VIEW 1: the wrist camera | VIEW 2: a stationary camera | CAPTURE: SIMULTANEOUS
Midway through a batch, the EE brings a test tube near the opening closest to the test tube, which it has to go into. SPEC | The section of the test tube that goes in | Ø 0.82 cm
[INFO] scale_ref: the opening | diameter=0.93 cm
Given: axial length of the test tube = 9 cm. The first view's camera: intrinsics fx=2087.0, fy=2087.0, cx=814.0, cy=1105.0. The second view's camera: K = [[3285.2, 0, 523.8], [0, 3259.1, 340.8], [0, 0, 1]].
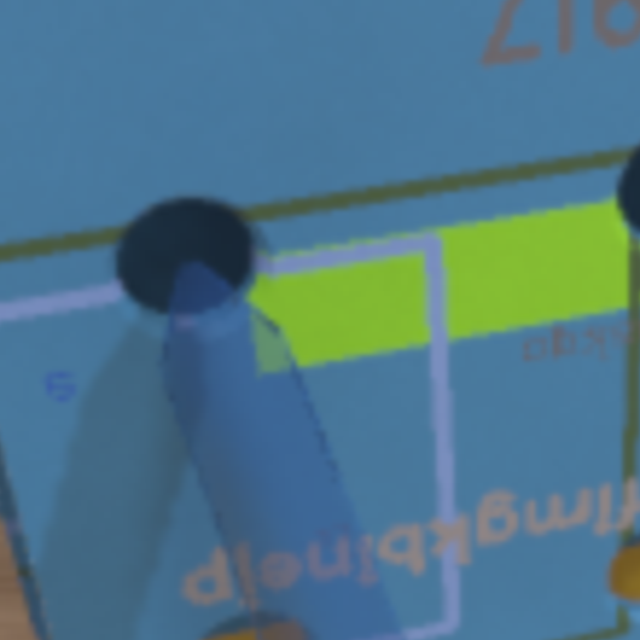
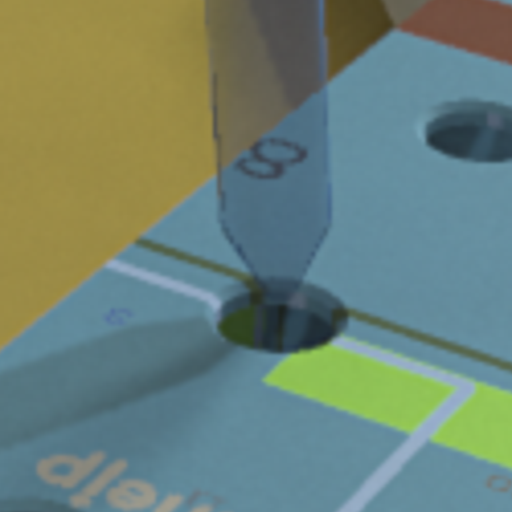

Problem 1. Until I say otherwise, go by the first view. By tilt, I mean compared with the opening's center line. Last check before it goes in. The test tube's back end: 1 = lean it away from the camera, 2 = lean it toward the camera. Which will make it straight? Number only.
2

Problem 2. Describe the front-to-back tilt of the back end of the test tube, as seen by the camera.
Leaning away from the camera

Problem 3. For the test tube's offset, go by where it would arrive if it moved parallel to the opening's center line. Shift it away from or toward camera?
Away

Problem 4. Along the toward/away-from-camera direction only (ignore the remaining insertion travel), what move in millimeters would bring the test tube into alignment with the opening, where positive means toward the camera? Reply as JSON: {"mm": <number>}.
{"mm": -0.7}
